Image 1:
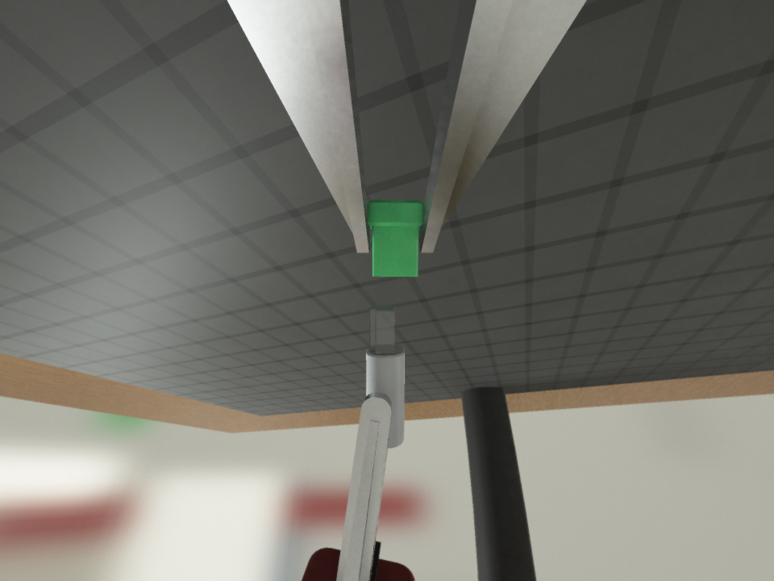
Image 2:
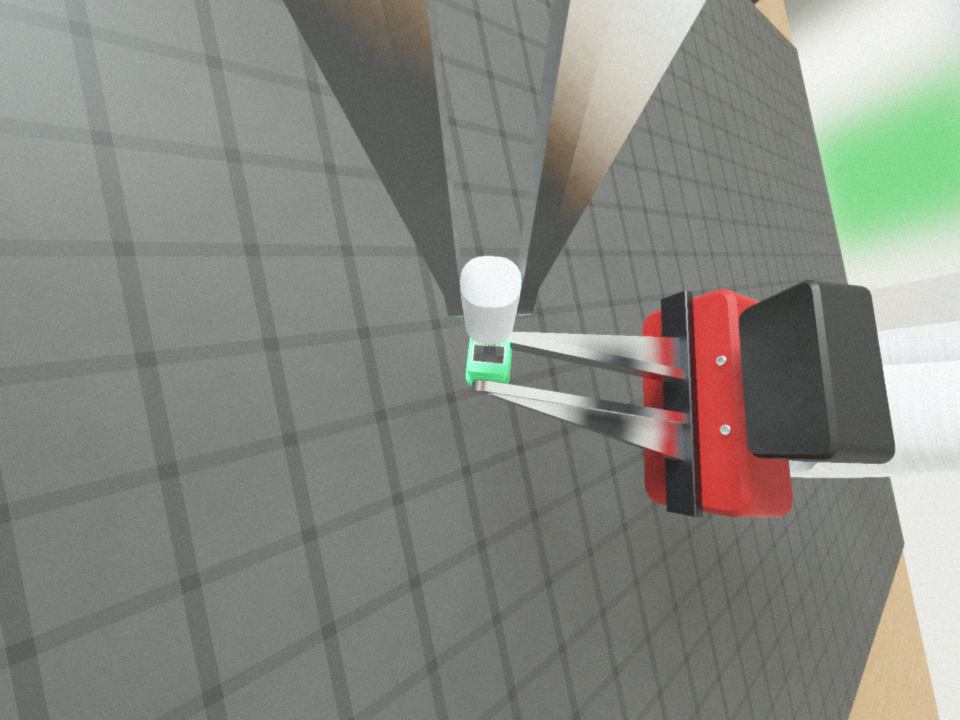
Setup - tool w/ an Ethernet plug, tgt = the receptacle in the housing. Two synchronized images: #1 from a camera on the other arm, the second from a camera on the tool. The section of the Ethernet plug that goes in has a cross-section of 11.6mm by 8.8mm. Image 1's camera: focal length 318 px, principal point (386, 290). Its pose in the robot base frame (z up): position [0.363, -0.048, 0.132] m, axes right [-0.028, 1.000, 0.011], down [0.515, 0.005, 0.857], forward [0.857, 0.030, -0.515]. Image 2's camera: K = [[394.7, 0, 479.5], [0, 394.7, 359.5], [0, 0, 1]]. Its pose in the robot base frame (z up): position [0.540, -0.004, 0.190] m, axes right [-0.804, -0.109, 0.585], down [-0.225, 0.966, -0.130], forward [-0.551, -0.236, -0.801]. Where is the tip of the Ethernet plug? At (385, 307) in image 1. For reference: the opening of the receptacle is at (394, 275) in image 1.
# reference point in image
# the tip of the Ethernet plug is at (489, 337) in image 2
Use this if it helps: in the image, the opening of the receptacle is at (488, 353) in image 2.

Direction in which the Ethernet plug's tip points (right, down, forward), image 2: [0.01, 0.23, 0.97]
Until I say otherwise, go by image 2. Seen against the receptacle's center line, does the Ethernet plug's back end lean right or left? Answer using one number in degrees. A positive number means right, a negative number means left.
+1
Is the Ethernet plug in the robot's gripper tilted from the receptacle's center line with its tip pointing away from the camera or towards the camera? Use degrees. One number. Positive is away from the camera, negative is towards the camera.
+1
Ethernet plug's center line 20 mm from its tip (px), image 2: (489, 319)
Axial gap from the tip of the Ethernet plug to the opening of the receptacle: 11.5 mm
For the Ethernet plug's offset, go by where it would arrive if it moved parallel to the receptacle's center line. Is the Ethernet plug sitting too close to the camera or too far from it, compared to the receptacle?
Too far
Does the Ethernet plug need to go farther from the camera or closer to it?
Closer to the camera, by 3.0 mm.
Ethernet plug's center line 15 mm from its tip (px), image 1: (385, 349)
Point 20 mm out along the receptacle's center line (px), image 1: (393, 331)
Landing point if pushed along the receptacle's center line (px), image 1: (385, 275)
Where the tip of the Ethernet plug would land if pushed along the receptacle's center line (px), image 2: (489, 346)
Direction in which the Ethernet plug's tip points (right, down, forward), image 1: [0.00, -0.99, -0.10]
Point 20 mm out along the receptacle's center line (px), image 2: (488, 338)
